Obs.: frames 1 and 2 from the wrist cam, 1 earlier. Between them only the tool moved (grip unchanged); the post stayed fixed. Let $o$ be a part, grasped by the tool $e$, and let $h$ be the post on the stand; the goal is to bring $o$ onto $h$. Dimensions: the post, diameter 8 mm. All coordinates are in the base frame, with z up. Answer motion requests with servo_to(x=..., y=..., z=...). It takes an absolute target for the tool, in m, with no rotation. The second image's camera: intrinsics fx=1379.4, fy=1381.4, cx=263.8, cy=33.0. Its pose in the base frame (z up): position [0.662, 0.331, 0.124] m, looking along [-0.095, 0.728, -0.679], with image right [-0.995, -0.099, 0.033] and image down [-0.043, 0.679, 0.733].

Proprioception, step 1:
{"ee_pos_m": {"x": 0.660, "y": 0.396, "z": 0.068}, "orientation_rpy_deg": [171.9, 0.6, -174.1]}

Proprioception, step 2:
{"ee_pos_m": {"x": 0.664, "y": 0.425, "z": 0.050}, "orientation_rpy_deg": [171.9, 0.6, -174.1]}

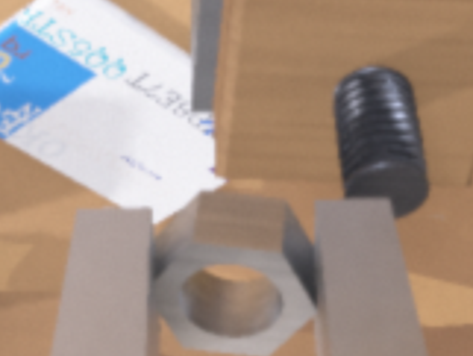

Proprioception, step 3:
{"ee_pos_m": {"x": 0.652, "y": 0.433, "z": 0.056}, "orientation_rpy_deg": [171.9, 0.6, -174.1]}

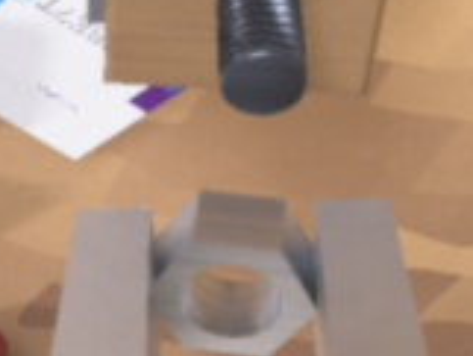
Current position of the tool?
{"x": 0.652, "y": 0.433, "z": 0.056}
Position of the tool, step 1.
{"x": 0.660, "y": 0.396, "z": 0.068}
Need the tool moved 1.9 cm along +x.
servo_to(x=0.671, y=0.433, z=0.056)
